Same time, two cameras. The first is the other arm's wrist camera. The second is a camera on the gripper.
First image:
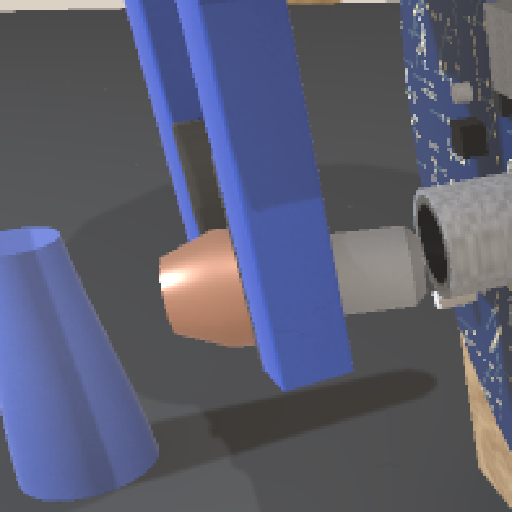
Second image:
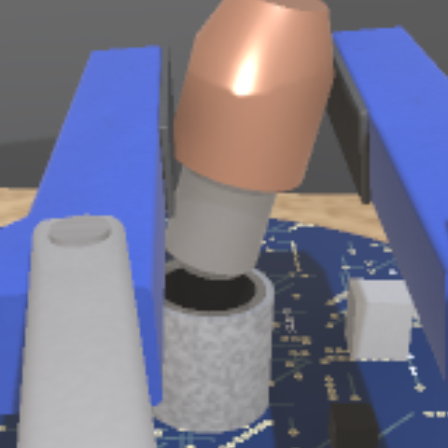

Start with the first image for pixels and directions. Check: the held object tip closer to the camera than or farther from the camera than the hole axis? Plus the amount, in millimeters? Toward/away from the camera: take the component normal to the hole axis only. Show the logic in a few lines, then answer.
The first image: leading end at [422, 264], hole at [432, 244]
The second image: leading end at [206, 263], hole at [207, 287]
Let g be the gap along the axis, d the offset away from the first image's camera, and s the offset downward in the first image
s ≈ 2.4 mm
In the first image it looks 2.1 mm out along the axis: 0.97 g + 0.26 d = 2.1
In the second image it looks -0.2 mm across the axis (right is positive): 0.92 d - 0.39 s = -0.2
Solving: g = 2.0 mm, d = 0.8 mm
So: 0.8 mm farther
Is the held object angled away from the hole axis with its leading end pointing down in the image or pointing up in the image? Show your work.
Leading end at [422, 264]
30 mm back along its center line: [203, 291]
If it were straight, that would be at [206, 310]
The difference has a component of 18.9 px up in the image
At about 7.5 px/mm, that's 18.9 / 7.5 = 2.5 mm
Its tail end leans asin(2.5 / 30) = 5° that way, so its leading end points down in the image
So: Down
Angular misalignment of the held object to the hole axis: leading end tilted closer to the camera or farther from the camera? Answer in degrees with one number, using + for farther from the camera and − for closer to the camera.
-12
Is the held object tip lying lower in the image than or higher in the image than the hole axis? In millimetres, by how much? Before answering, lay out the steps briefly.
Leading end at [422, 264], hole at [432, 244]
Gap along the axis ≈ 2.0 mm
Pushed straight in, it lands at [435, 261]
Its miss has a component of 17.0 px down in the image
Scale that way ≈ 7.04 px/mm
Offset = 17.0 / 7.04 = 2.4 mm
So: 2.4 mm lower
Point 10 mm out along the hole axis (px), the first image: [364, 258]
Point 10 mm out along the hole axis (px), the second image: [209, 211]
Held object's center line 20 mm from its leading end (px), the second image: [248, 113]
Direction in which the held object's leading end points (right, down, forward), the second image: [-0.22, 0.92, 0.34]
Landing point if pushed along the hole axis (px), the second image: [205, 277]
